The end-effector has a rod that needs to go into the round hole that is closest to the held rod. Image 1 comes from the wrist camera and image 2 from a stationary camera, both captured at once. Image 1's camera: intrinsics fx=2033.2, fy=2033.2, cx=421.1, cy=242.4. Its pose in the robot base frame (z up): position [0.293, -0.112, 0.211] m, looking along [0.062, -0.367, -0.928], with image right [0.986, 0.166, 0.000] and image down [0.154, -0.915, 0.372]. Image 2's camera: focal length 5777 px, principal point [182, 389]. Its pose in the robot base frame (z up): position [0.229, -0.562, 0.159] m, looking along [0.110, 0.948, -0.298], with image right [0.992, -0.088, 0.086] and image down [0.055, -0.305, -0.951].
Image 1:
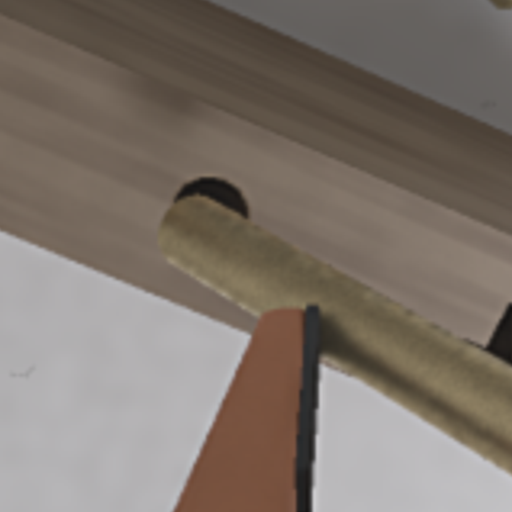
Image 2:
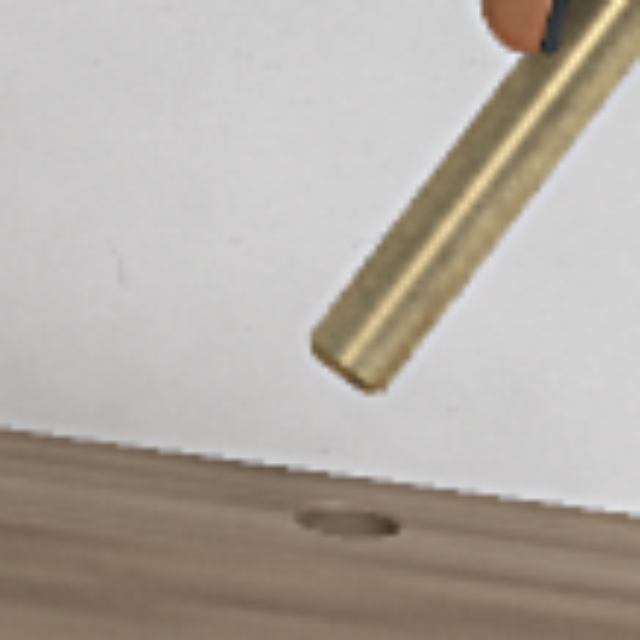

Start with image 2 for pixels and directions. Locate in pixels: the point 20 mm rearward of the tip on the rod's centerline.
[512, 145]
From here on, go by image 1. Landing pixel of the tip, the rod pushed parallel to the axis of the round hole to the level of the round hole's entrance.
[198, 190]
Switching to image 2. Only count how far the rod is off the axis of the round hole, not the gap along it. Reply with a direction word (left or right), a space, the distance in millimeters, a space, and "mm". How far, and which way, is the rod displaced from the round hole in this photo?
left 1.6 mm
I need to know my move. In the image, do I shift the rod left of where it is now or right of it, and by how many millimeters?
Right of it, 1.6 mm
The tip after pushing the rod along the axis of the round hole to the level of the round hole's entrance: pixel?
[325, 508]
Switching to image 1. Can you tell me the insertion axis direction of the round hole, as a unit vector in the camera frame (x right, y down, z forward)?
[0.00, -0.37, 0.93]
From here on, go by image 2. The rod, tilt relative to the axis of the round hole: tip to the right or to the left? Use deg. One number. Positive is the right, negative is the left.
-31
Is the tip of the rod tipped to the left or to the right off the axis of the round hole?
Left
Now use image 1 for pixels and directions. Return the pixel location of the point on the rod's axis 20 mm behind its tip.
[301, 296]
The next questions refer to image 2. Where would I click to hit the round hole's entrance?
[348, 519]
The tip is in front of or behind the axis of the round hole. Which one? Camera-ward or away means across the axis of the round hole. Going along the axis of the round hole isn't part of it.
Behind
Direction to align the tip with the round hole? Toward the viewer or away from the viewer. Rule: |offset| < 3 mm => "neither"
neither
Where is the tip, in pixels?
[339, 374]
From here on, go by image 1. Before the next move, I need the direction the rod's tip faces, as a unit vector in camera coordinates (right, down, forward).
[-0.56, -0.28, 0.78]
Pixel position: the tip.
[187, 229]
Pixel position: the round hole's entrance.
[209, 213]
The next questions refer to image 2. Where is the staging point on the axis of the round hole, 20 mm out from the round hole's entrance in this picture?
[375, 247]
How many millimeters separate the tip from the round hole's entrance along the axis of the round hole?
10.0 mm
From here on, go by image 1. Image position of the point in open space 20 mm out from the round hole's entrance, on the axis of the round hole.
[187, 297]
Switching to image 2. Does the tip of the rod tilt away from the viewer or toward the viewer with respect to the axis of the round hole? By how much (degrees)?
14 degrees toward
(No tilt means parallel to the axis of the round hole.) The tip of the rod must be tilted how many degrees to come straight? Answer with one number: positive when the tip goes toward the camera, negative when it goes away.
-14°
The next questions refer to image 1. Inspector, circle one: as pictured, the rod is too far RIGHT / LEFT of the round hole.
Left
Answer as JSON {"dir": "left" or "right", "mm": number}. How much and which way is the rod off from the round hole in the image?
{"dir": "left", "mm": 1.6}
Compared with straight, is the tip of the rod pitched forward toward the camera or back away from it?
The tip is pitched back away from the camera.
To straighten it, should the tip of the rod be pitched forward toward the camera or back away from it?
The tip should be pitched forward toward the camera.
